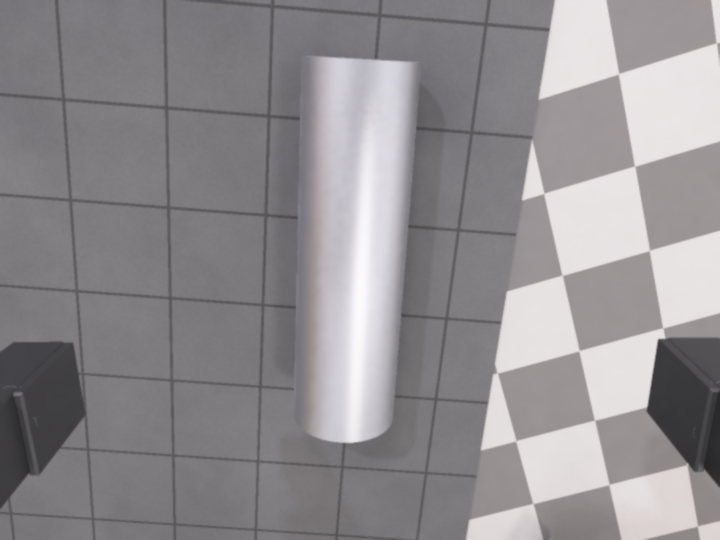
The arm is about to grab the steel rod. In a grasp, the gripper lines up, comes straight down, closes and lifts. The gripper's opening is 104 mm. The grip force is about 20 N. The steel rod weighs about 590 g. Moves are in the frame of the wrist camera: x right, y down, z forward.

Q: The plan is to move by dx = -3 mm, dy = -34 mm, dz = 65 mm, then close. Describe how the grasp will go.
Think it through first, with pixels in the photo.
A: Open fingertips: [171, 222] and [535, 219]
Their height above the table: 9 mm
Way in: clear.
The fingers overlap it by 21 mm from their tips.
Width at the pads: 30 mm
Once gripped, the pads press on it head-on.
Weight: about 590 g
Center of mass: [351, 253], 8 mm horizontally from the middle of where it's gripped
The pads can hold that.
Answer: It's held firmly, and lifts cleanly.
